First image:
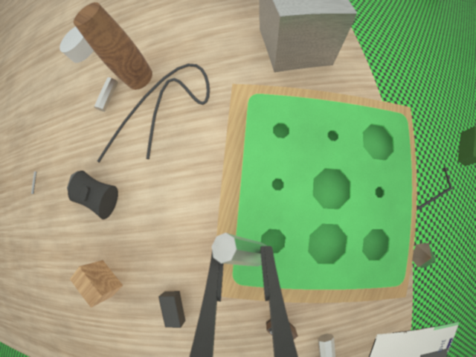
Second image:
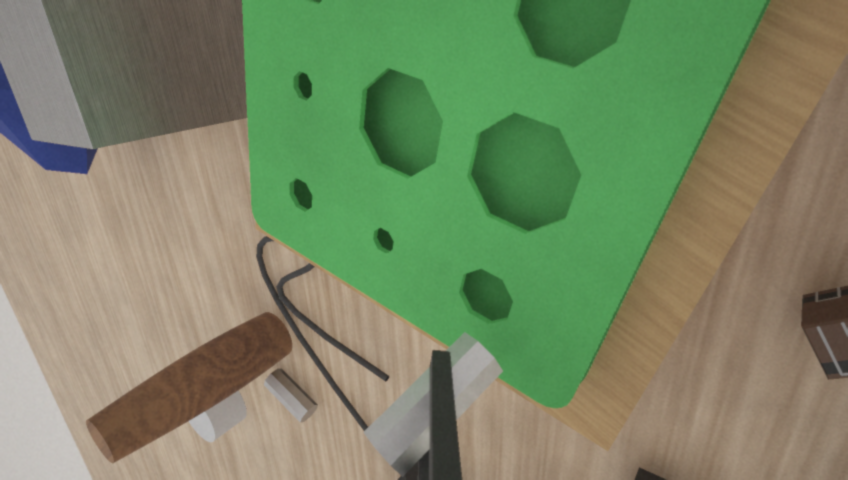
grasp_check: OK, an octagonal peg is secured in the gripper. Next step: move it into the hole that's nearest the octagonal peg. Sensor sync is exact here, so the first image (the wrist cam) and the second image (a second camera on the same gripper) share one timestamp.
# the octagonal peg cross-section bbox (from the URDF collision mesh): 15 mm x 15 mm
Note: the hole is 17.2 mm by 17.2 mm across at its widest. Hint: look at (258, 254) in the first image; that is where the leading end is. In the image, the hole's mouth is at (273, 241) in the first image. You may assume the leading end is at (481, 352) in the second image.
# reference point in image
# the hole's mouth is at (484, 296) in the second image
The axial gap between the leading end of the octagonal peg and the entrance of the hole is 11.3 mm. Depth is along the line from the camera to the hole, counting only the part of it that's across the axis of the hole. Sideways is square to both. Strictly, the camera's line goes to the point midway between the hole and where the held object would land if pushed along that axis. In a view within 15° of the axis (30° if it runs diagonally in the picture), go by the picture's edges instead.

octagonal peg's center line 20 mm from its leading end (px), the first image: (242, 251)
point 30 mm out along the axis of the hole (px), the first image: (277, 247)
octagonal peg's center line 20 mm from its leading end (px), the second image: (431, 403)
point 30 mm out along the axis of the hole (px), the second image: (426, 348)
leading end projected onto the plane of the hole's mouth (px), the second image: (500, 333)
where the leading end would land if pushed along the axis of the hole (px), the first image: (258, 251)
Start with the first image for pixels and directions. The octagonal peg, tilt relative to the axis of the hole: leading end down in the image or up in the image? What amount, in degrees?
13° down
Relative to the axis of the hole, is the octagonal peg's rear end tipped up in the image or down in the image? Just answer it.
up
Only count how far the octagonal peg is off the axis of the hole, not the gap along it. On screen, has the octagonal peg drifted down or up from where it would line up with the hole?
Down
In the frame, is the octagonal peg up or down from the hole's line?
It's down from the line in the frame.
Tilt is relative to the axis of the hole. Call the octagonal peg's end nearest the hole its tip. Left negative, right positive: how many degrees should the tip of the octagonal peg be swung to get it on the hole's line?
-29°
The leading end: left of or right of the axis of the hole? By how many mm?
10.1 mm left
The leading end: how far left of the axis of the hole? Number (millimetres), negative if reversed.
10.1
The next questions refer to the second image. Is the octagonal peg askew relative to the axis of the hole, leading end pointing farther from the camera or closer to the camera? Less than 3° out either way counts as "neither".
closer
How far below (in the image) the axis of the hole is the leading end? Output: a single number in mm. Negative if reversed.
10.8
